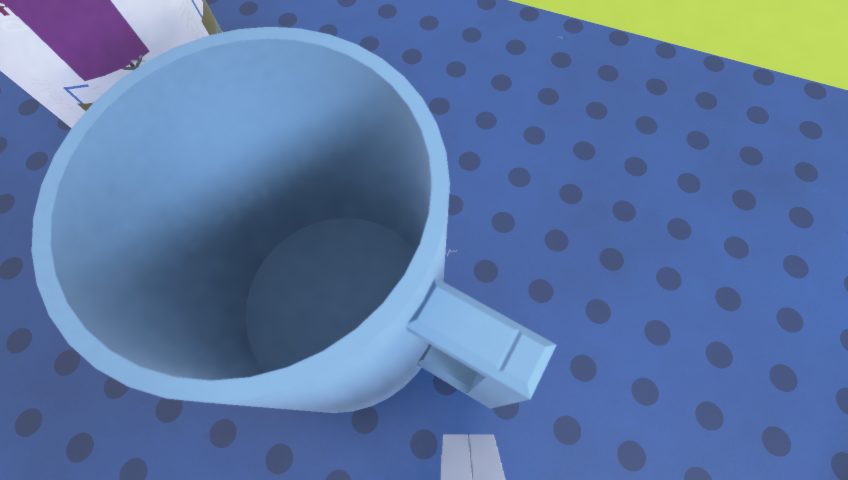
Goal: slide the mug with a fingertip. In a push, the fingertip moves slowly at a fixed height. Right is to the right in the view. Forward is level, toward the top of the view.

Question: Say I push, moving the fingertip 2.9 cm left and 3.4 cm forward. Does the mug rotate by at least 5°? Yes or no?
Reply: No

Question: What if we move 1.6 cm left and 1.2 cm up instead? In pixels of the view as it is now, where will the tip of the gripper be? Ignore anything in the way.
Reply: [413, 448]

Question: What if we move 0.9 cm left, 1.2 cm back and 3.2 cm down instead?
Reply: [436, 479]
